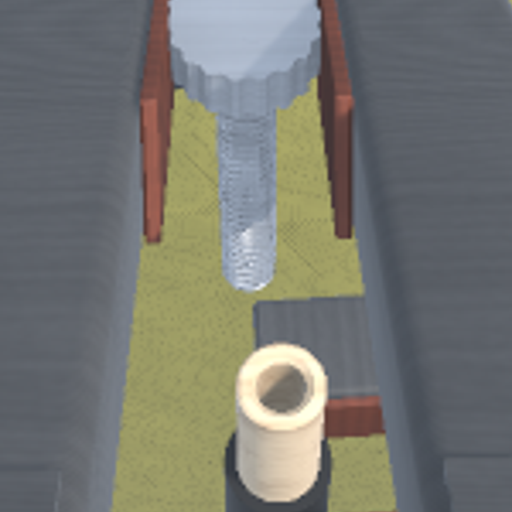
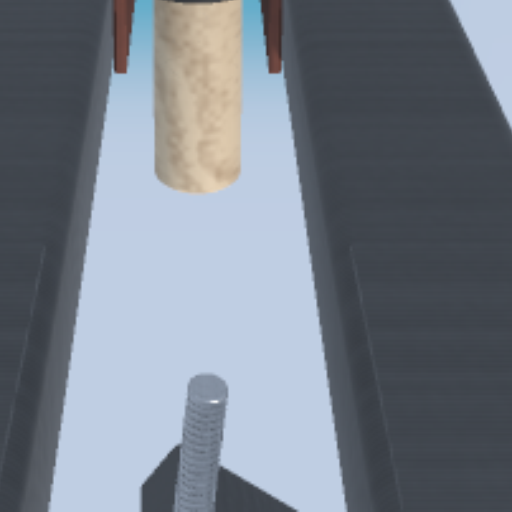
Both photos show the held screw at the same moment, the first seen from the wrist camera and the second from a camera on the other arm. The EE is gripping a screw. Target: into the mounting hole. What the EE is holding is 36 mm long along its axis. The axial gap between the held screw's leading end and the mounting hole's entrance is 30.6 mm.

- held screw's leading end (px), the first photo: (248, 269)
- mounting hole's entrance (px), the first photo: (281, 384)
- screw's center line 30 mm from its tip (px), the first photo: (245, 65)
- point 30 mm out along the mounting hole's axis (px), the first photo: (286, 257)
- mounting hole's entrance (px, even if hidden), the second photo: (197, 172)
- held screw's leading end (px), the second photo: (208, 386)
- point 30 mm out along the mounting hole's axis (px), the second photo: (197, 403)
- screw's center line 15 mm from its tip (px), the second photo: (195, 490)
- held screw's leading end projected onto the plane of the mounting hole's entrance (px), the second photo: (208, 155)
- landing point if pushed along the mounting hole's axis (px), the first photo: (248, 398)

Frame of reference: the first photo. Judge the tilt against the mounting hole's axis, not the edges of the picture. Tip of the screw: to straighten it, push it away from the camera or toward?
Away

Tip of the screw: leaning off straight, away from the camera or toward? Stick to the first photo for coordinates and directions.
Toward

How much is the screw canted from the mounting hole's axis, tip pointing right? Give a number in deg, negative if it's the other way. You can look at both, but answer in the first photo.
1

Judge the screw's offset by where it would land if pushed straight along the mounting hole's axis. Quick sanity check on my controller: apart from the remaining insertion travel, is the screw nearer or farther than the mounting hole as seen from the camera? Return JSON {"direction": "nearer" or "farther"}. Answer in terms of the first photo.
{"direction": "nearer"}
